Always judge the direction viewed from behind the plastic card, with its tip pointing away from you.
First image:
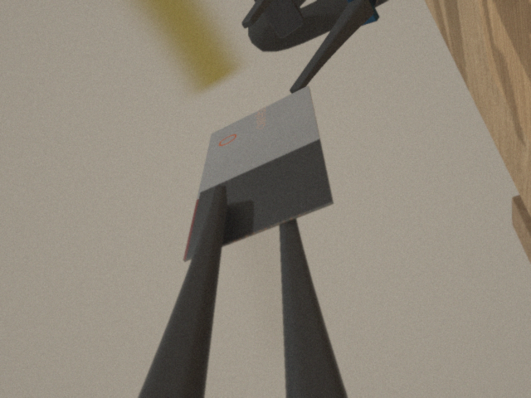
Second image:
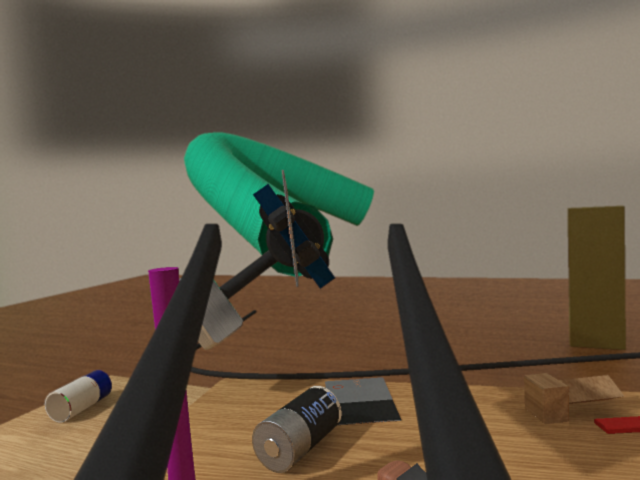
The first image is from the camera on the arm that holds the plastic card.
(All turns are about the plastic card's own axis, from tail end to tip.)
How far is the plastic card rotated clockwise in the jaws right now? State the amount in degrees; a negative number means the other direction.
-28
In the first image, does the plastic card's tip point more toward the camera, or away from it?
Away
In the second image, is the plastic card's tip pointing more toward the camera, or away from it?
Toward
